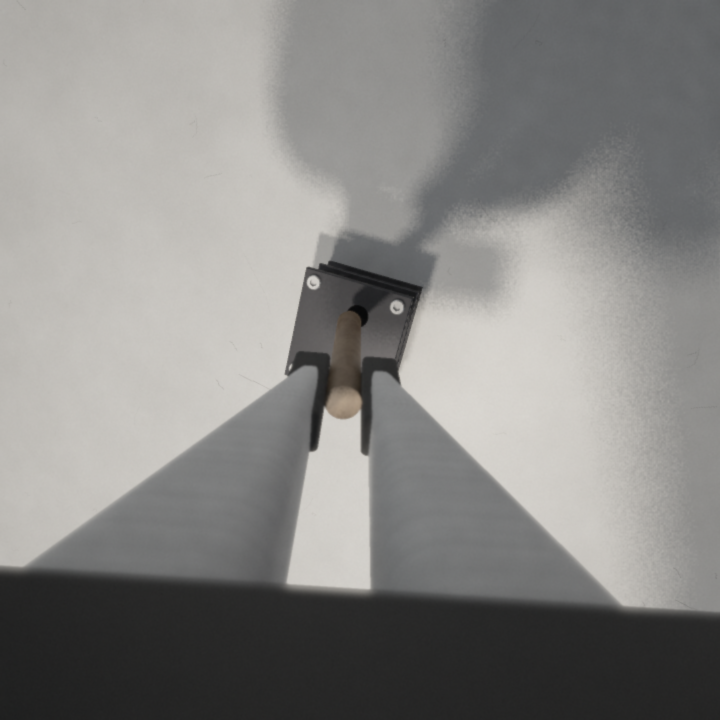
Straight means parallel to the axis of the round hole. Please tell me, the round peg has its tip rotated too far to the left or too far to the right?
Too far to the left.

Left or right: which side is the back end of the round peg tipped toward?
Right

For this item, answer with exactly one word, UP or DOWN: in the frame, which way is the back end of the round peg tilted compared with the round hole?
DOWN

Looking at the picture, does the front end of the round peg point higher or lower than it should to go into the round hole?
higher
